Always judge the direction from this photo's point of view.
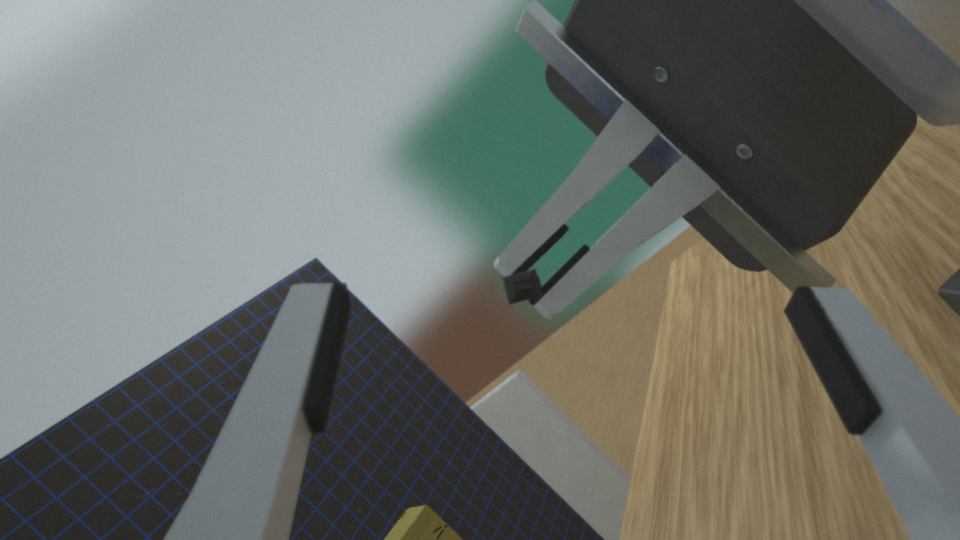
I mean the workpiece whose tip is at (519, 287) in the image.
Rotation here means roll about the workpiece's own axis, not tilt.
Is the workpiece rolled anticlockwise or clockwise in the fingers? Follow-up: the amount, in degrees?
Clockwise, 31°
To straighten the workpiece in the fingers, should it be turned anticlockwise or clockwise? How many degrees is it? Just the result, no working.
Anticlockwise, 31°
